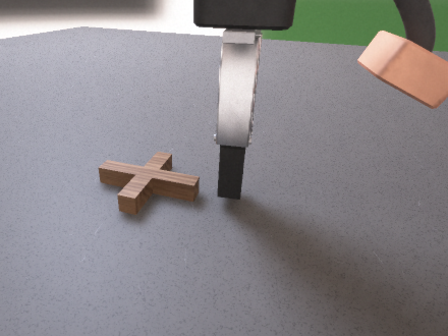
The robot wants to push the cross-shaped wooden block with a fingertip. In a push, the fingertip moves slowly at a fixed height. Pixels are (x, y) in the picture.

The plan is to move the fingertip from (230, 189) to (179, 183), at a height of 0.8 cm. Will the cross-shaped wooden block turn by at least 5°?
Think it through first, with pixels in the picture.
In the picture, it goes mostly left.
The center of mass is at (148, 179).
The push's line passes through the center of mass.
Pushing left, through the center of mass, slides it with almost no turn.
Answer: No
